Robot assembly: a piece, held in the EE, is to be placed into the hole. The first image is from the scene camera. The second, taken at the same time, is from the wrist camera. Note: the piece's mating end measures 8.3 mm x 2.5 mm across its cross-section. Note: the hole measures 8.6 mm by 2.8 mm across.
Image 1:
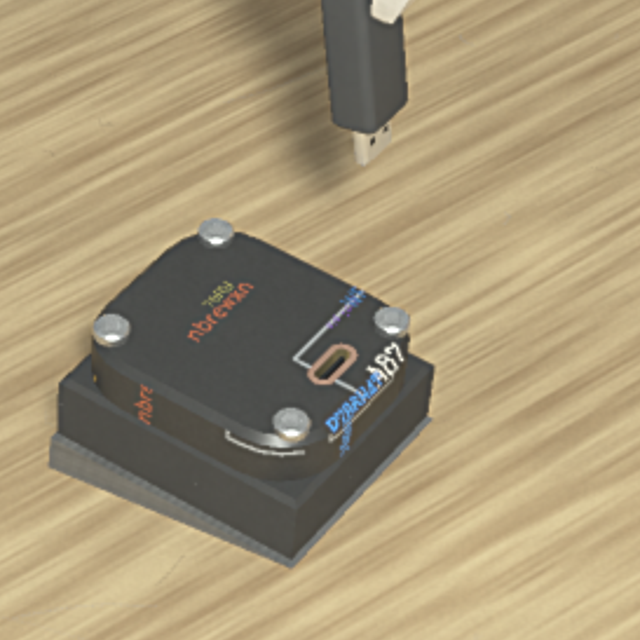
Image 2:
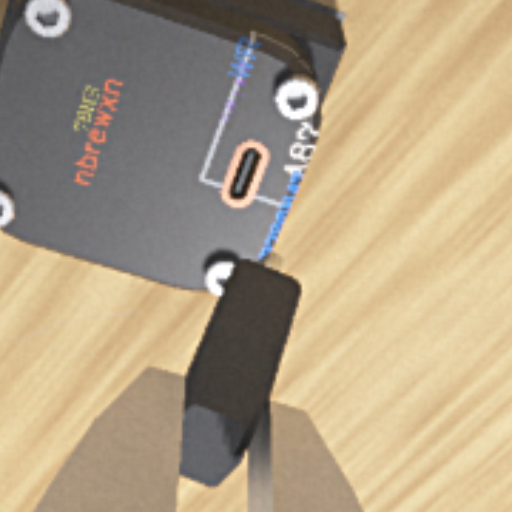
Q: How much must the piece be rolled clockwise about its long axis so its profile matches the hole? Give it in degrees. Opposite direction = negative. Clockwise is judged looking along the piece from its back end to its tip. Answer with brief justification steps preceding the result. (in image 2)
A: Across its tip, its midline runs from (254,278) to (274,286)
Matched to the hole, that would run from (254,278) to (274,286)
So it's rolled about 0°
So: 0
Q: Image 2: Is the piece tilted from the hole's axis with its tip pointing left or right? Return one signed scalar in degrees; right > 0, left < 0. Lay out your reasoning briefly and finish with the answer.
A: Tip at (264,282)
30 mm back along its center line: (214,417)
If it were straight, that would be at (273,439)
The difference has a component of 57.1 px left
At about 10.69 px/mm, that's 57.1 / 10.69 = 5.3 mm
Its back end leans asin(5.3 / 30) = 10° that way, so its tip points right
So: 10
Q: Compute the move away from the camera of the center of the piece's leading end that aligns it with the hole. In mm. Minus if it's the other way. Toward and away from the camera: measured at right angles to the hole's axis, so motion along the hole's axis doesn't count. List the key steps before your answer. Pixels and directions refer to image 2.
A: Image 2: tip at (264,282), hole at (244,174)
Image 1: tip at (373,151), hole at (332,364)
Let g be the gap along the axis, d the offset away from image 2's camera, and s the offset to the right in image 2
s ≈ 1.9 mm
In image 2 it looks 12.2 mm out along the axis: 0.42 g + 0.91 d - 0.01 s = 12.2
In image 1 it looks 33.0 mm out along the axis: 0.72 g - 0.69 d - 0.08 s = 33.0
Solving: g = 40.8 mm, d = -5.4 mm
So: 5.4
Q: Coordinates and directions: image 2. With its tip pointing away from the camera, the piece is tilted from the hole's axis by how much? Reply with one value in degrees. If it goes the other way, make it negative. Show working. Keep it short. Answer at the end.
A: Tip at (264,282)
30 mm back along its center line: (214,417)
If it were straight, that would be at (273,439)
The difference has a component of 20.5 px closer to the camera
At about 8.7 px/mm, that's 20.5 / 8.7 = 2.4 mm
Its back end leans asin(2.4 / 30) = 5° that way, so its tip points farther from the camera
So: 5
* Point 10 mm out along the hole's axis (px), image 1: (337,319)
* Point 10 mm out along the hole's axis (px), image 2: (245,205)
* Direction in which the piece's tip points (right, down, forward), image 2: [0.16, -0.46, 0.87]
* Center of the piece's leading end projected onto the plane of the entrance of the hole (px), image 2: (256,139)
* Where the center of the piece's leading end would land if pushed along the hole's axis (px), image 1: (350,344)
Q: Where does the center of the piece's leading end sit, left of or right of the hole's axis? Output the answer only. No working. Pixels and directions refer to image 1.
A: Right
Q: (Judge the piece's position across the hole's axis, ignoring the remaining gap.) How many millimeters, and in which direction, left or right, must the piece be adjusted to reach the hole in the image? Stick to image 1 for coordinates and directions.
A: 2.4 mm, left
